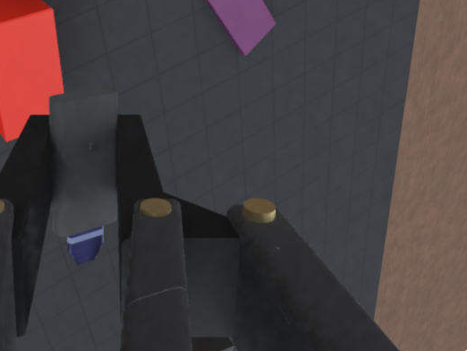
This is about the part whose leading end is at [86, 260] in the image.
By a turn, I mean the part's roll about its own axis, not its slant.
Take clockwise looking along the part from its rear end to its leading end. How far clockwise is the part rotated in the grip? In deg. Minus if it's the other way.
-30
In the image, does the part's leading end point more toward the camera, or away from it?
Away
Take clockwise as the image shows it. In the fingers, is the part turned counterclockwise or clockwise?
Counterclockwise
